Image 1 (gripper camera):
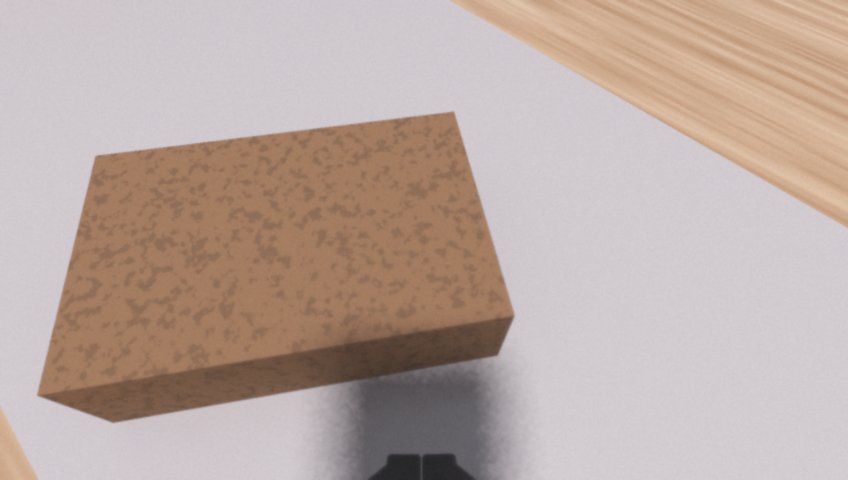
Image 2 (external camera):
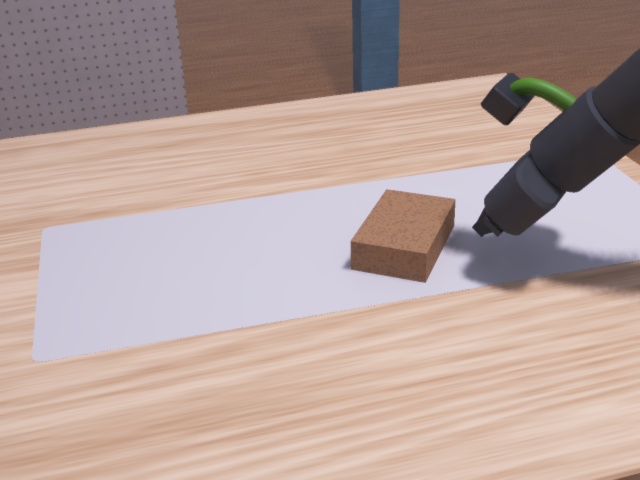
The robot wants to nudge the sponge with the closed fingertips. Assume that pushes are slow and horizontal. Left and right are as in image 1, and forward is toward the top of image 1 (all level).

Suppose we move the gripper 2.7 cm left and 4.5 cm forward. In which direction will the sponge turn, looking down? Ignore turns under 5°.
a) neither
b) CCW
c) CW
a
